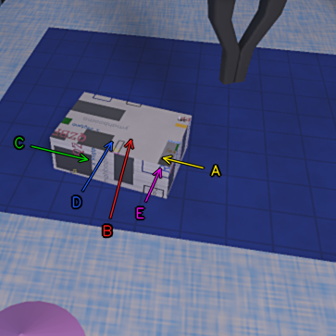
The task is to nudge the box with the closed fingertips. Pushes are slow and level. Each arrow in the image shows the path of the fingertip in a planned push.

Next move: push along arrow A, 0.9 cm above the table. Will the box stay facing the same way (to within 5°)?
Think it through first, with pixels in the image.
The push goes from [203, 168] to [163, 158].
In the image, it goes mostly left.
The center of mass is at [122, 142]. Projected to the push's height, it's at [122, 149].
The push's line passes through the center of mass.
Pushing left, through the center of mass, slides it with almost no turn.
Answer: Yes.
